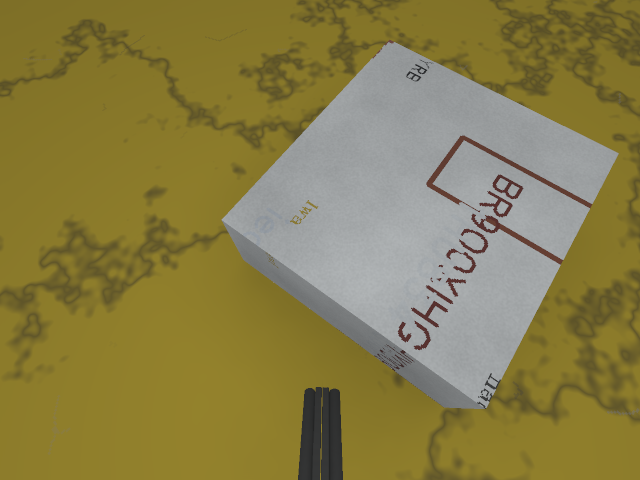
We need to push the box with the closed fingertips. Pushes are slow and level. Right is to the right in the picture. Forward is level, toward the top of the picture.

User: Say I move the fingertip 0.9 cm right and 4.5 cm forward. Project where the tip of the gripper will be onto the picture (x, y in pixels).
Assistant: (348, 261)

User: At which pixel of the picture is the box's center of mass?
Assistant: (414, 211)

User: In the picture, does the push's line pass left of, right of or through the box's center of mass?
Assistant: Left of it

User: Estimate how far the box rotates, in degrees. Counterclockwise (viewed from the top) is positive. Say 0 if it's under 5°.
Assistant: -10
